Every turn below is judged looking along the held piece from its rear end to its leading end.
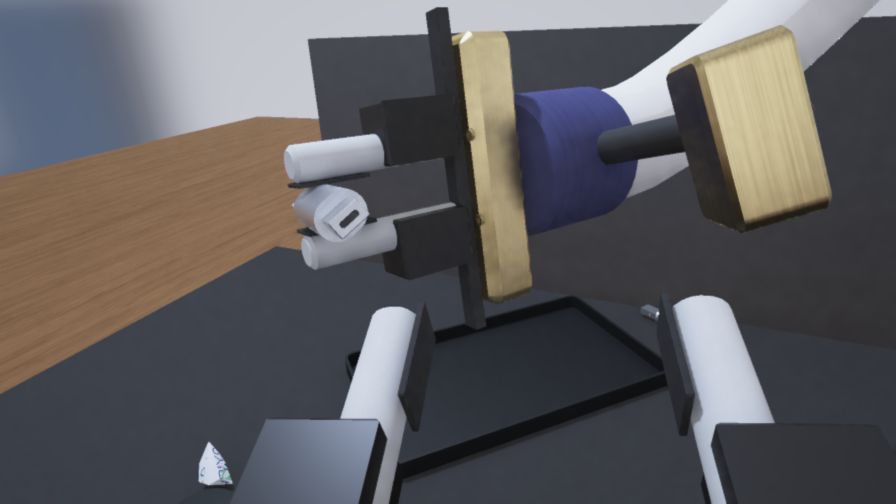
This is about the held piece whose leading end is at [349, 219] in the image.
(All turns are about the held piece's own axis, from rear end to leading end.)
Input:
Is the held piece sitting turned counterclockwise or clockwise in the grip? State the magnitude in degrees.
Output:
31° clockwise
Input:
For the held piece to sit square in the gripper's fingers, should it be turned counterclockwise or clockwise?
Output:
Counterclockwise
